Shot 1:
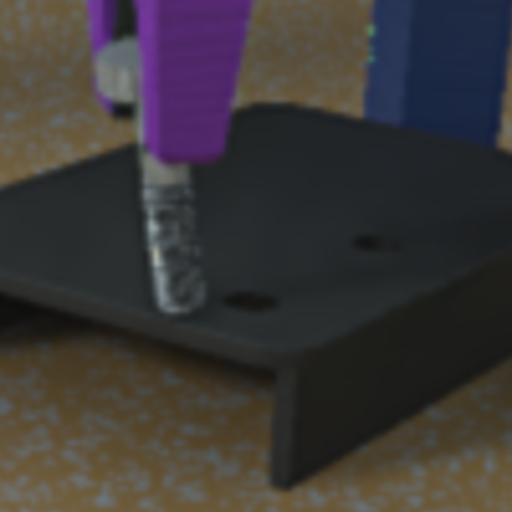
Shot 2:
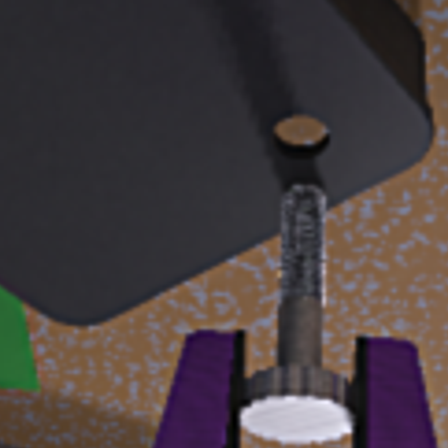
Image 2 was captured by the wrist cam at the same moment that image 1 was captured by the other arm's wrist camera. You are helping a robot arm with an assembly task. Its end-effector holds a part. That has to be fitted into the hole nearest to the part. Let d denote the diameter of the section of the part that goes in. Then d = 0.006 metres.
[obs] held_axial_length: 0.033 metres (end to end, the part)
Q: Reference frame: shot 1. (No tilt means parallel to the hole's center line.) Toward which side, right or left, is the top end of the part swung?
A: left

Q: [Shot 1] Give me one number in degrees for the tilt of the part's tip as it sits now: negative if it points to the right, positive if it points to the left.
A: -9°

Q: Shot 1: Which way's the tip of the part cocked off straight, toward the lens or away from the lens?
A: Away

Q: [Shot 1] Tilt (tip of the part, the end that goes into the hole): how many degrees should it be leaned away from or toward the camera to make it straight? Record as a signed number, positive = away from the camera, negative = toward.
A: -4°

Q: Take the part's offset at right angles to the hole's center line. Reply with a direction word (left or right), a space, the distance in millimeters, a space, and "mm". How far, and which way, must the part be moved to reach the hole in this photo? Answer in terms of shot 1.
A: right 9 mm

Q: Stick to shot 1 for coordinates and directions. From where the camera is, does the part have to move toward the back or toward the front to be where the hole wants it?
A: back
